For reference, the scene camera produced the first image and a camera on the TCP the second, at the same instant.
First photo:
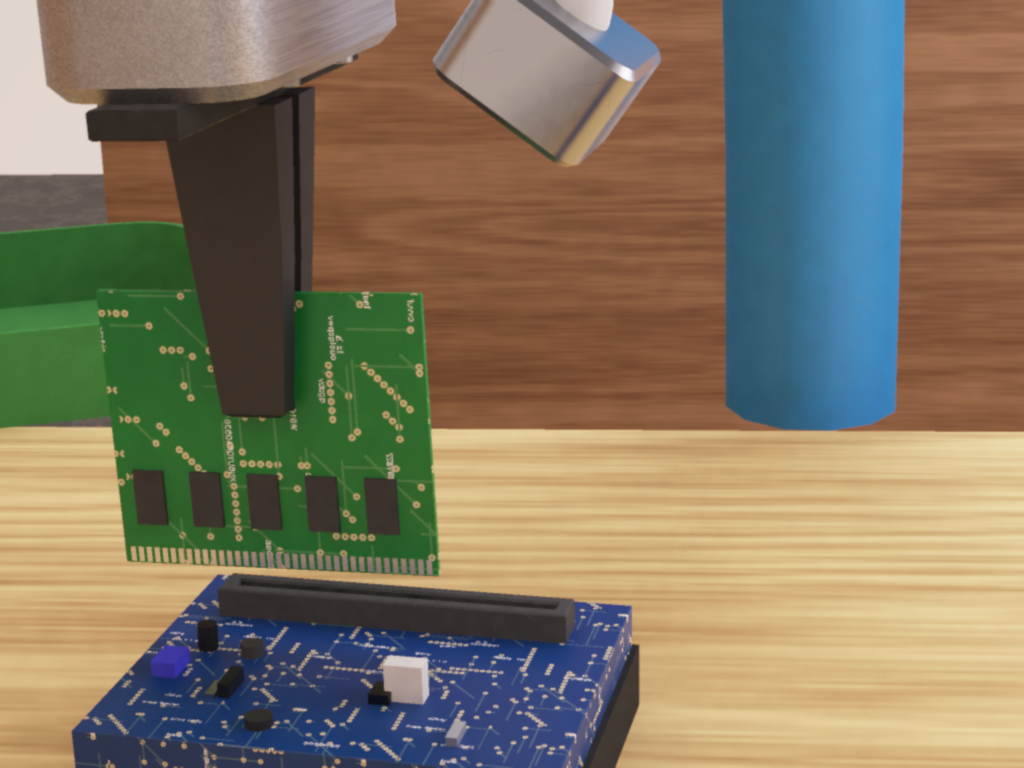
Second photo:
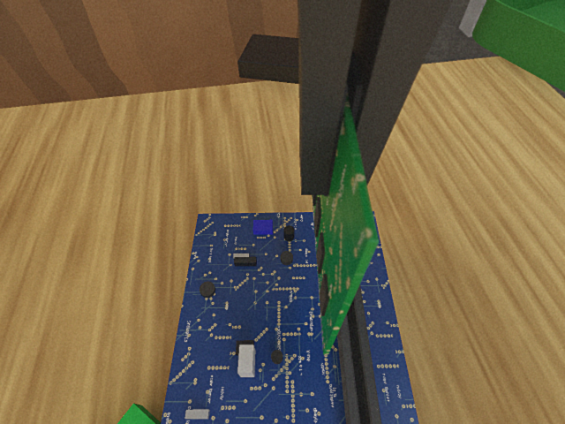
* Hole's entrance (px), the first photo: (394, 593)
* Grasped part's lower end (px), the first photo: (281, 567)
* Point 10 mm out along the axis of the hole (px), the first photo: (392, 553)
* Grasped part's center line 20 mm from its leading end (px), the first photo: (273, 486)
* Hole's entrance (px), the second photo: (351, 317)
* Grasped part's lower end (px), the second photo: (317, 247)
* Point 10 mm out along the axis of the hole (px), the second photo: (356, 307)
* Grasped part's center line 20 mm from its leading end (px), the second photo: (322, 216)
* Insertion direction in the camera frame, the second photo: [0.02, 0.58, 0.81]
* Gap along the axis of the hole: 9.6 mm
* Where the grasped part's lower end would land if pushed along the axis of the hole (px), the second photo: (315, 259)
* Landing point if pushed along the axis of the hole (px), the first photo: (283, 605)

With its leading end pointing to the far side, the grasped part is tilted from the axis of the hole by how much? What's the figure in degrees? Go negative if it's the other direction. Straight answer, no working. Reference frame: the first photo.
-1

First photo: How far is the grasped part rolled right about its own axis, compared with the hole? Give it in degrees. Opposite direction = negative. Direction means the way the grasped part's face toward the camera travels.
0

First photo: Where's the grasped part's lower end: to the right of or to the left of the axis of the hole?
Left

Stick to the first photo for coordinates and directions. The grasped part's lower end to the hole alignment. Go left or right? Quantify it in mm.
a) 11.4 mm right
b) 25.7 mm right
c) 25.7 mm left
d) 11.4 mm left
b

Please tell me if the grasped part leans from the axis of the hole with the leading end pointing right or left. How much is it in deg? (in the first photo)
1° right

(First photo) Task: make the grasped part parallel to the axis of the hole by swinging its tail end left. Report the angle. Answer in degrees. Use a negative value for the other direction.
-1

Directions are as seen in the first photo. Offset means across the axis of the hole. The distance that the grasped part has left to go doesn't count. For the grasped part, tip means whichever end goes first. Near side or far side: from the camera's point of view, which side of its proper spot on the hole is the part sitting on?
Near side
